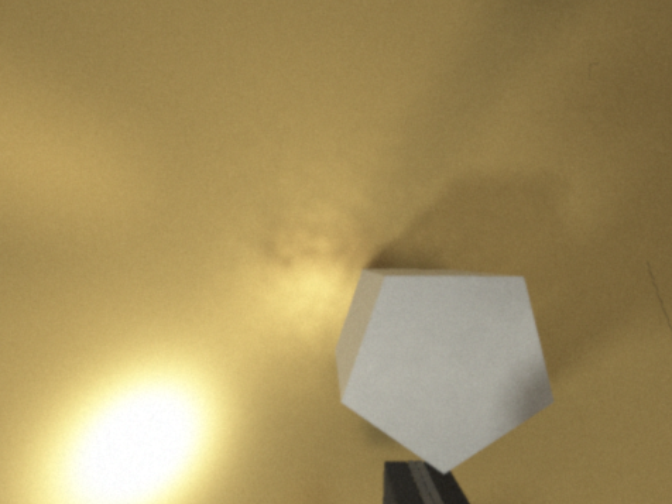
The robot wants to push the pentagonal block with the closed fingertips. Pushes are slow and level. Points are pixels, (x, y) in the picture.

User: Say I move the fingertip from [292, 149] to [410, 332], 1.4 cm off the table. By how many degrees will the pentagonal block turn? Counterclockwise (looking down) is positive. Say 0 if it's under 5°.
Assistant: 0
